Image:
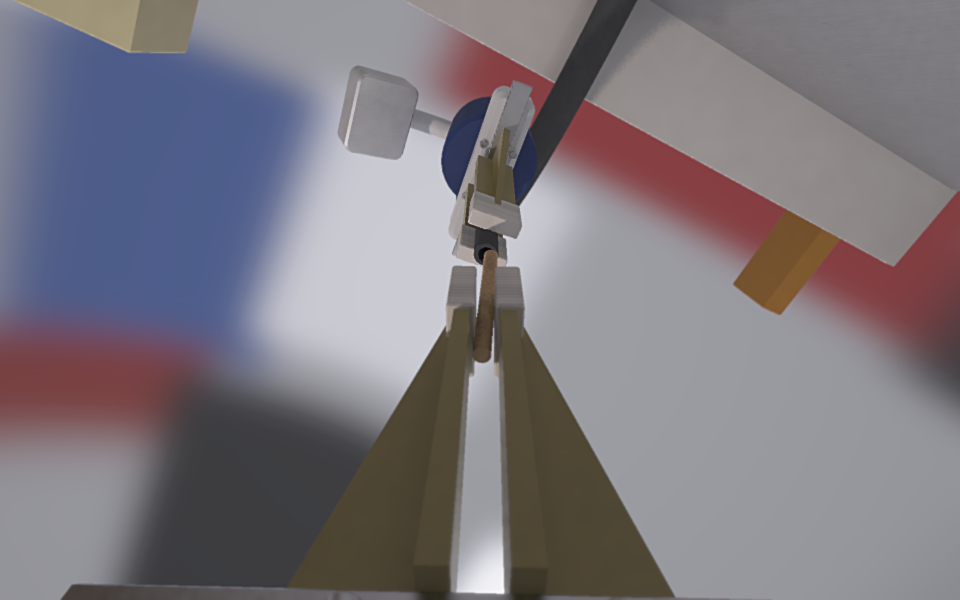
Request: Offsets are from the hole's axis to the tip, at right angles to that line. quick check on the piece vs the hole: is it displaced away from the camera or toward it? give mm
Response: toward the camera, 11.7 mm
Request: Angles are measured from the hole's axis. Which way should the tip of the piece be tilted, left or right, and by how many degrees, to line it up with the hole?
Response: Left, 2 degrees
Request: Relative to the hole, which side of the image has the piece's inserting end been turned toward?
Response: Right
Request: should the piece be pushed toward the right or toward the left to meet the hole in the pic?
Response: toward the left
